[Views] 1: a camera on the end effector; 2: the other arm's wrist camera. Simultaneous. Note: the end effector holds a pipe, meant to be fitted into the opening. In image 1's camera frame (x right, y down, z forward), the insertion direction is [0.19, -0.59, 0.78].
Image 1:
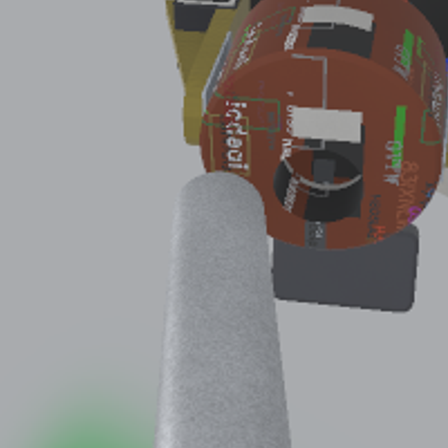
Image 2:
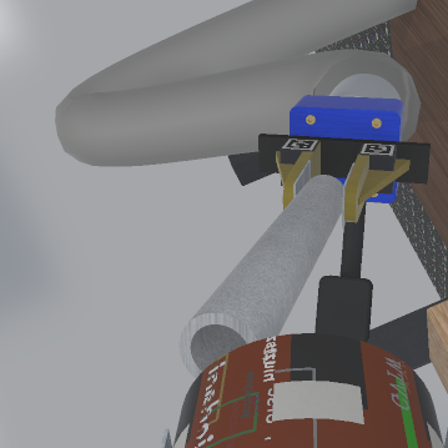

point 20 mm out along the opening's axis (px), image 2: (308, 331)
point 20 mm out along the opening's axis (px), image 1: (306, 243)

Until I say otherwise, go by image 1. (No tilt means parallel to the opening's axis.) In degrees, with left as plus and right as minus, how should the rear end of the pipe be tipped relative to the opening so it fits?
+9.2°

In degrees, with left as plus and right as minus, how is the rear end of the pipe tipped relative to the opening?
-9.2°

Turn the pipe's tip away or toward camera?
toward

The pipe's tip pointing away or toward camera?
away
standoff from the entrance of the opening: 1.27 cm
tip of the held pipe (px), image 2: (220, 352)
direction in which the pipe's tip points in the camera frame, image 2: [-0.21, 0.27, -0.94]

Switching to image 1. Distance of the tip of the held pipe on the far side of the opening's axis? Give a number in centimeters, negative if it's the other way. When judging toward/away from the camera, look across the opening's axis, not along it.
0.49

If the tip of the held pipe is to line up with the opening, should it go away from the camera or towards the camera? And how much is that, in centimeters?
0.49 cm towards
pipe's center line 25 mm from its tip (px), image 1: (219, 267)
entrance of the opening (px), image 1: (318, 186)
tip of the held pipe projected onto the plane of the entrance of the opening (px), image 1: (230, 180)
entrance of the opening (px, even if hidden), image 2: (309, 398)

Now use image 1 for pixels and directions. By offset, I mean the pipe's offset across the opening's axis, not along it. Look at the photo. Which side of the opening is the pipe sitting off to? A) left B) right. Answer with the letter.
A

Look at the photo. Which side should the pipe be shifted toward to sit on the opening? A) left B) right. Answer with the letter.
B
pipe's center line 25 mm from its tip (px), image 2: (253, 303)
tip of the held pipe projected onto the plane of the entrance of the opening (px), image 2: (212, 397)
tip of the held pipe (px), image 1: (218, 213)

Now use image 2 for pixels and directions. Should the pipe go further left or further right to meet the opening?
right
